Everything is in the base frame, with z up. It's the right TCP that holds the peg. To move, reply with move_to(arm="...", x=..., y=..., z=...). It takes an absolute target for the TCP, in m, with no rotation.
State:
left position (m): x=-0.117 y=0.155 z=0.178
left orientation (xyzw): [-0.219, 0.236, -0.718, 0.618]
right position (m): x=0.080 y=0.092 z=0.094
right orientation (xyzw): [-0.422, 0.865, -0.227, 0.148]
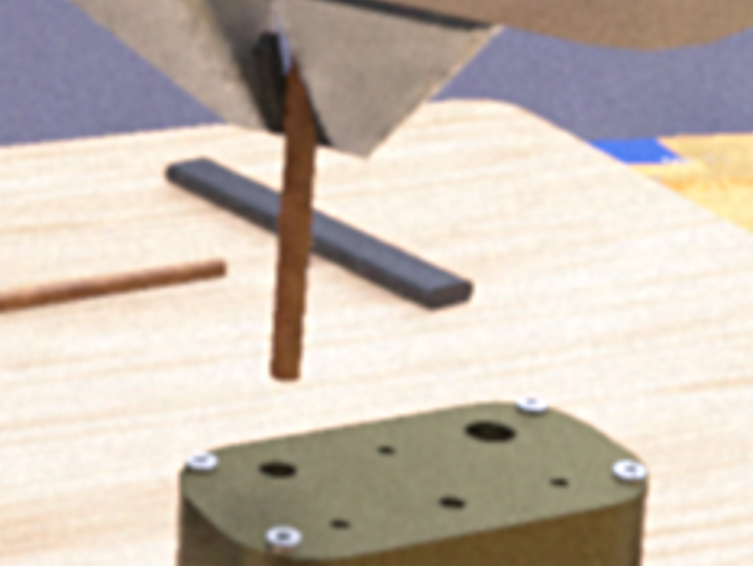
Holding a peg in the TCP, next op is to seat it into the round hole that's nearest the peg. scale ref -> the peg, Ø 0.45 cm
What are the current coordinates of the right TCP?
x=0.080 y=0.092 z=0.094
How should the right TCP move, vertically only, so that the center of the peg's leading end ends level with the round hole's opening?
move_to(arm="right", x=0.080, y=0.092, z=0.081)
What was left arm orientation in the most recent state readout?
[-0.219, 0.236, -0.718, 0.618]
